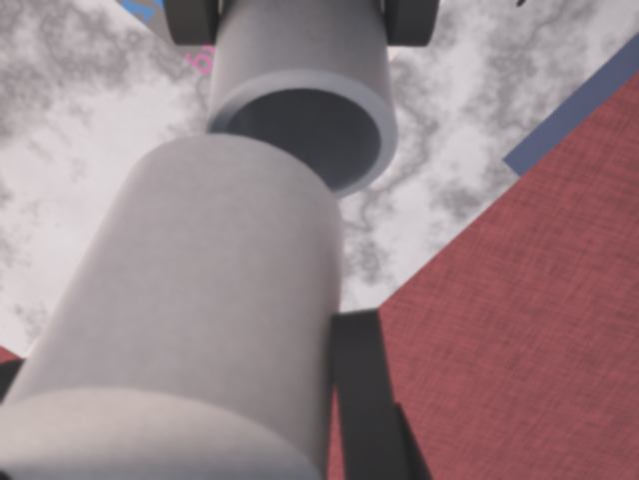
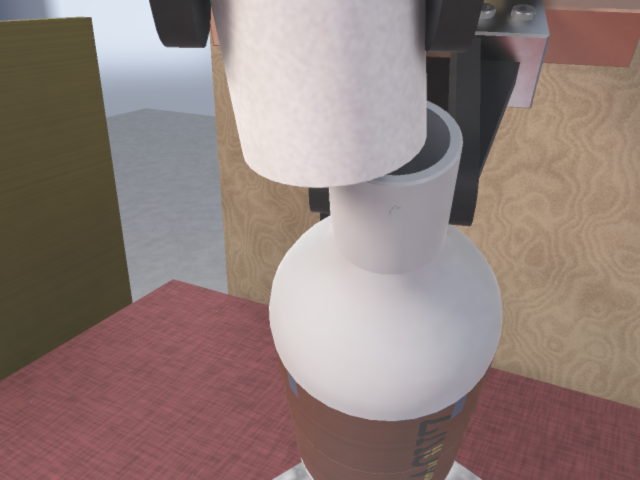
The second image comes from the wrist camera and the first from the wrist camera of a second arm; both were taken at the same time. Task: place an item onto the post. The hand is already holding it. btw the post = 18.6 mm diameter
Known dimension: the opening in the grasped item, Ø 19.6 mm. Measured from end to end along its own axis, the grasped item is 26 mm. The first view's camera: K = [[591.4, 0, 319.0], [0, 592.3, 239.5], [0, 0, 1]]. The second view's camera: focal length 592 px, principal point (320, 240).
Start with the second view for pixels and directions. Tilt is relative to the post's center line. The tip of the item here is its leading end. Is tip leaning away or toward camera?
toward

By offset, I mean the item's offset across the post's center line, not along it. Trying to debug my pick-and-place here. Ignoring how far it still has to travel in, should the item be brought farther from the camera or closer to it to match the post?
Farther

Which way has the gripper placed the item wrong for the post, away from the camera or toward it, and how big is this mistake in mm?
Toward the camera, 6.0 mm.

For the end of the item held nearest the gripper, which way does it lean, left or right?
left

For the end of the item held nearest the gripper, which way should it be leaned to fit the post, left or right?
right

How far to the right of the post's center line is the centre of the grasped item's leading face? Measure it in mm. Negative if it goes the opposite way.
-7.8

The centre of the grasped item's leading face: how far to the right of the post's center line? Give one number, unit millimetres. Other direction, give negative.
-7.8
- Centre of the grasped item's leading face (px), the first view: (232, 229)
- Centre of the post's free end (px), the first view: (302, 148)
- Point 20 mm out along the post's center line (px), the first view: (303, 340)
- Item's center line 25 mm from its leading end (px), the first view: (165, 463)
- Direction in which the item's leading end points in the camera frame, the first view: [0.08, -0.67, 0.74]
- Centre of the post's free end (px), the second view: (394, 135)
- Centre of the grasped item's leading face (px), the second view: (333, 139)
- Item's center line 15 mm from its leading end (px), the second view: (320, 18)
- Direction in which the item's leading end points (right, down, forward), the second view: [0.11, 0.79, 0.60]
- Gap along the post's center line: 4.7 mm
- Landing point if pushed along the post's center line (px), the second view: (334, 166)
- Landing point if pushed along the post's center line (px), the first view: (235, 193)
